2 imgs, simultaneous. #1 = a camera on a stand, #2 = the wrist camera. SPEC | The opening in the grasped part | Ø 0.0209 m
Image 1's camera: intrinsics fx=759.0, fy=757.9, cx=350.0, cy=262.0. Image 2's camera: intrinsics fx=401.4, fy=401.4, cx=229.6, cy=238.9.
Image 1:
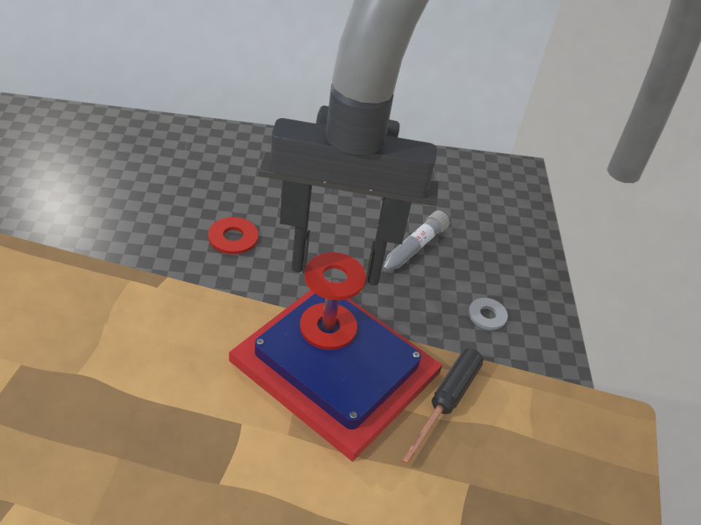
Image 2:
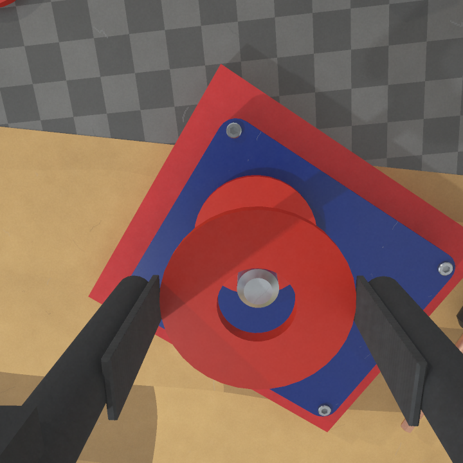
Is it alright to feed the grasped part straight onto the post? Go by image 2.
Yes. It's lined up and straight, so slide it straight on.
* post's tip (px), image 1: (334, 283)
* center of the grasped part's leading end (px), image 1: (334, 277)
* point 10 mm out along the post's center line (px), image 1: (335, 275)
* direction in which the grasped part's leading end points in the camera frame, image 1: [-0.11, 0.70, 0.71]
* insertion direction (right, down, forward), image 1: [-0.11, 0.70, 0.71]
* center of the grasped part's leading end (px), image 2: (256, 298)
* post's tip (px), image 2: (258, 291)
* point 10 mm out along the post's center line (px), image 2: (258, 307)
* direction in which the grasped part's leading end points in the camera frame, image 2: [0.04, -0.28, 0.96]
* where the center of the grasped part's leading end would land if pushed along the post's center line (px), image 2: (256, 289)
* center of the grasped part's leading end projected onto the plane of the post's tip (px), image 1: (334, 282)
